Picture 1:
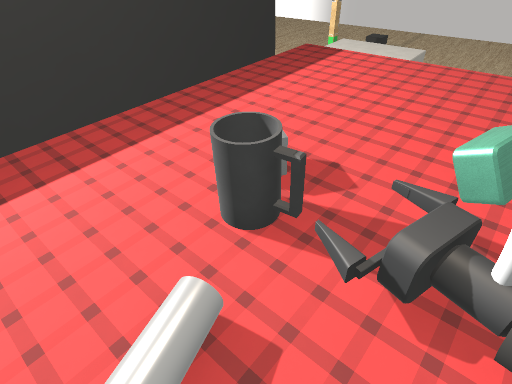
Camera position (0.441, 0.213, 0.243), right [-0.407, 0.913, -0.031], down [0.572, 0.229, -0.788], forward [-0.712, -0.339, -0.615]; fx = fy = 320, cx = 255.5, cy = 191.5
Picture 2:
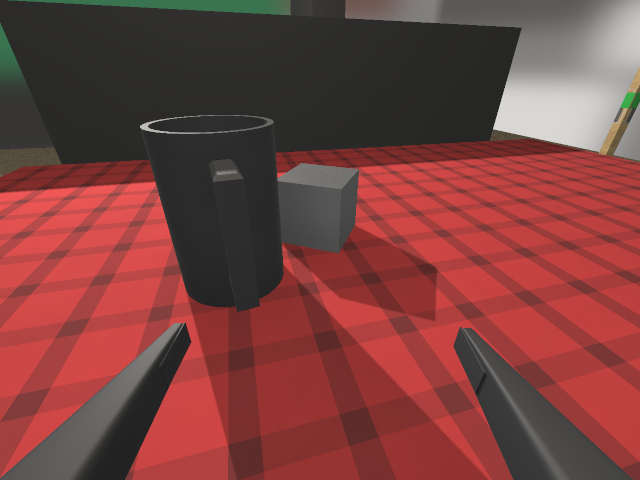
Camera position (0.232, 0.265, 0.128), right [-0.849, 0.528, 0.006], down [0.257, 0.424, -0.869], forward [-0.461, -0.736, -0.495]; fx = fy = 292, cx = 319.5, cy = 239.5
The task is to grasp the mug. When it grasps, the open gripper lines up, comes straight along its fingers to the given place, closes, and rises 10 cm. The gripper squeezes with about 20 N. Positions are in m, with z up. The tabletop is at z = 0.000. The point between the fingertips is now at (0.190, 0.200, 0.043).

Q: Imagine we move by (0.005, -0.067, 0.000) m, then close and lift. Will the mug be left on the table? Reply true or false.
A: false

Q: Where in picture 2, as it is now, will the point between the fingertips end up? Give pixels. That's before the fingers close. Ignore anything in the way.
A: (246, 255)

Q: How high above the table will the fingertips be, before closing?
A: 0.044 m

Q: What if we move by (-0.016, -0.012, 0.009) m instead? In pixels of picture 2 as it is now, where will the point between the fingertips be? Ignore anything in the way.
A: (338, 283)

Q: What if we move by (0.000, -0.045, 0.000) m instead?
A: (272, 272)

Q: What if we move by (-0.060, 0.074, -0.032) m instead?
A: (588, 472)
